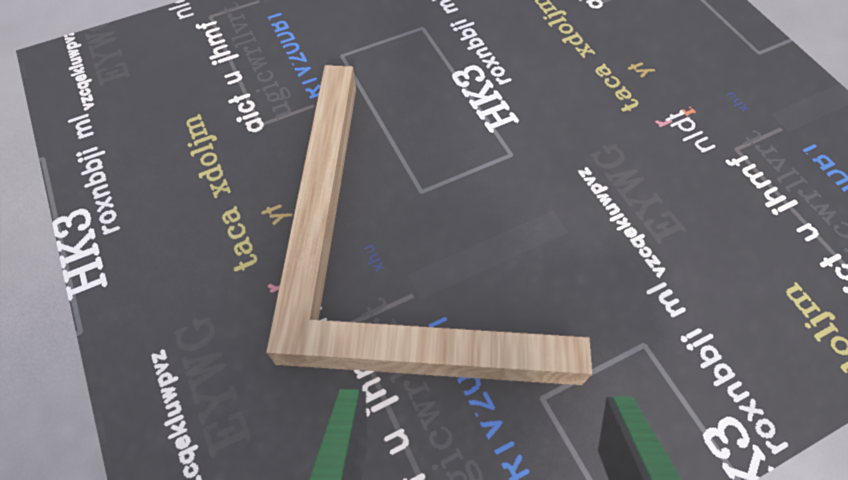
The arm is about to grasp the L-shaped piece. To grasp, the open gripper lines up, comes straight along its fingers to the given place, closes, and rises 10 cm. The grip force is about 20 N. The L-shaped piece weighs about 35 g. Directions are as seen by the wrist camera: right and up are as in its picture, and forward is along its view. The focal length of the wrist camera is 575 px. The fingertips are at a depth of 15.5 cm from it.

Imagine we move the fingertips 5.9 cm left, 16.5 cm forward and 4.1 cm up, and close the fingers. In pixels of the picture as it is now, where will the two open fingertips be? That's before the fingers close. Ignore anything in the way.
(289, 251) and (402, 254)

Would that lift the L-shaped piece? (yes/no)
no

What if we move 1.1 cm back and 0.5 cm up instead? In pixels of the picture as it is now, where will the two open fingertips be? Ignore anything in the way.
(362, 409) and (614, 416)

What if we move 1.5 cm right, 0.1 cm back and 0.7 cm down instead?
(423, 444) and (659, 450)
